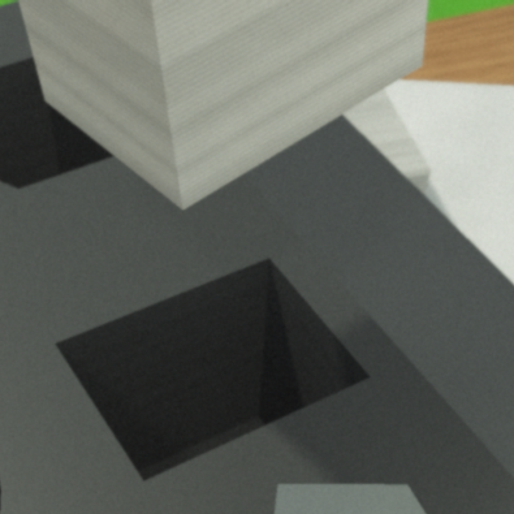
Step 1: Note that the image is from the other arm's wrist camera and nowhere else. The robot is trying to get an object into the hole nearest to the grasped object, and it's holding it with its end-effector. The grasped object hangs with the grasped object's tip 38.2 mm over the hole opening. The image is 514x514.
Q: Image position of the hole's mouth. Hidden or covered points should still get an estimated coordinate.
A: (211, 360)
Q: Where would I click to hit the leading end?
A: (233, 88)
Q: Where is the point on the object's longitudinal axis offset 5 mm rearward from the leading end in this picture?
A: (229, 48)
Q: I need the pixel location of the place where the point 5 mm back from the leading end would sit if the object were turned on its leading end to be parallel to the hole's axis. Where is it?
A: (234, 48)
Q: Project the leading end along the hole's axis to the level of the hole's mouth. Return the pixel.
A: (227, 319)
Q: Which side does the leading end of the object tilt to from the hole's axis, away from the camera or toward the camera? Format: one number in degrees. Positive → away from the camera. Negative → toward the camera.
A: 0
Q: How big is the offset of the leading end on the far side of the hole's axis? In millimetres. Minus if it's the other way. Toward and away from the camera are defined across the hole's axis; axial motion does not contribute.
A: 8
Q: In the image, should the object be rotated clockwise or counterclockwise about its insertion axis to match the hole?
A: clockwise
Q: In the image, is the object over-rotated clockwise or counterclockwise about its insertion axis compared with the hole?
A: counterclockwise
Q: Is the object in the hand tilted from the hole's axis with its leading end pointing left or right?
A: Right
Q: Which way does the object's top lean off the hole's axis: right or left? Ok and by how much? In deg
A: Left, 6°
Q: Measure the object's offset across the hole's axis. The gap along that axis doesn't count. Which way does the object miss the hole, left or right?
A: right
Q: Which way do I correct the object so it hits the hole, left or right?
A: left
